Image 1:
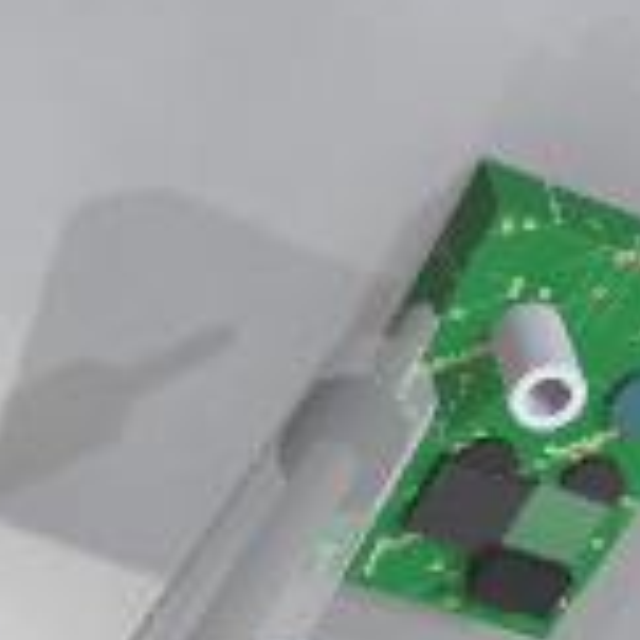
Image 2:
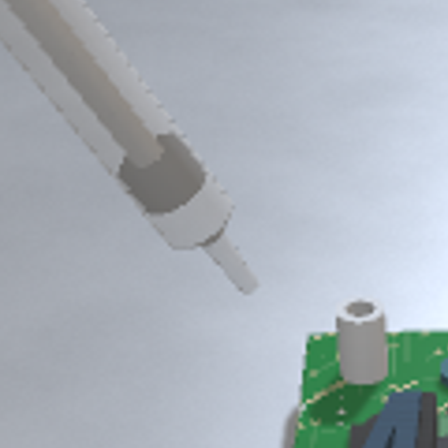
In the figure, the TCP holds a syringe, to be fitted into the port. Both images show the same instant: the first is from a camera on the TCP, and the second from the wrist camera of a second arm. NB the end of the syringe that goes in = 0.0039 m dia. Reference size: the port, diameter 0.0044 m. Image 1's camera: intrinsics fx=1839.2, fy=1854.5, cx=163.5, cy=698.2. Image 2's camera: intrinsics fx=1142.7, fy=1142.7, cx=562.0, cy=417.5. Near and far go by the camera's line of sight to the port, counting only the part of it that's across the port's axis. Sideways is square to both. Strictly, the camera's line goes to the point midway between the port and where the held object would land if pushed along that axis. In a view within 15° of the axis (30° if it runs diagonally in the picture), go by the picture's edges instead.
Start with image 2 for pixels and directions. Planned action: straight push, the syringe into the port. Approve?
Not yet. Tilt the syringe's tail end 25 degrees to the right and 6 degrees away from the viewer, pivoting on its tip. Move the syringe 16 mm to the right and 6 mm toward the viewer. Then guide it straight in.
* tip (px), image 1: [422, 318]
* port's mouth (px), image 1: [548, 397]
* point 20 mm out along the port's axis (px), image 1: [590, 523]
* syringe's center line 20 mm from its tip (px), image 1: [352, 429]
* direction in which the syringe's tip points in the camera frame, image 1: [0.40, -0.61, 0.68]
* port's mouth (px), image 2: [360, 308]
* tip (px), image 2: [250, 287]
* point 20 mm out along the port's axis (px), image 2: [350, 187]
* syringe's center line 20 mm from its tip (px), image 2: [172, 186]
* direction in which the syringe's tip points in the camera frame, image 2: [0.35, 0.62, 0.71]
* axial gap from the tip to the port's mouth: 2 mm
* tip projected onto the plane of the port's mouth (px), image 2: [251, 296]
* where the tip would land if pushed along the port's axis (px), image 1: [420, 309]
